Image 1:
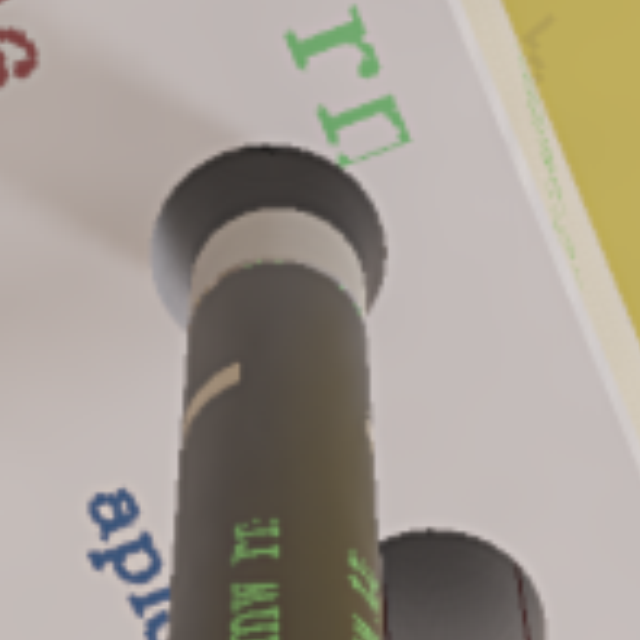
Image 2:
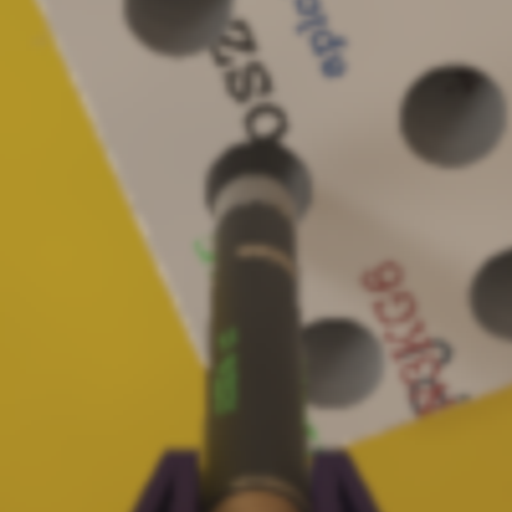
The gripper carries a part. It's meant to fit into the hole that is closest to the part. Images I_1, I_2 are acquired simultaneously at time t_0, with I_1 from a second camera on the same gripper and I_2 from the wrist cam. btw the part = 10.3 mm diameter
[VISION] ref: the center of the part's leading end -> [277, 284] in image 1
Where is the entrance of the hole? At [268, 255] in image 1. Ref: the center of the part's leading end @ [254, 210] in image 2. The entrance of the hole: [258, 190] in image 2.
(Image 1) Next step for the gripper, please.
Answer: It's lined up and straight, so push it straight in.
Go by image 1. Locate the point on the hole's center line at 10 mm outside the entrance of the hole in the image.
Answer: [268, 312]
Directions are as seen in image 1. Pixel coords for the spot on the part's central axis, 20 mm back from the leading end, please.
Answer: [276, 410]
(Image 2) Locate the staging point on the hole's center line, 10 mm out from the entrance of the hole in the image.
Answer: [258, 218]
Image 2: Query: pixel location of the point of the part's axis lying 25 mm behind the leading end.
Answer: [254, 287]
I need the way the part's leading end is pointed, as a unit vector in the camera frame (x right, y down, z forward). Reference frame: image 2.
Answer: [0.00, -0.30, 0.95]
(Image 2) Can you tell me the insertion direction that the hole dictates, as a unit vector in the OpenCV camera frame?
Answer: [0.00, -0.30, 0.95]
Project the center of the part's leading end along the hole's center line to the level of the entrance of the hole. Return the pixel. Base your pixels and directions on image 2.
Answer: [254, 193]
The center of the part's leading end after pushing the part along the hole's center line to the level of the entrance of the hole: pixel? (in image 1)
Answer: [277, 249]
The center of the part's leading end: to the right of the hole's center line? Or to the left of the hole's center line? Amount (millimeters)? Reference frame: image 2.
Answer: Left, 0.6 mm
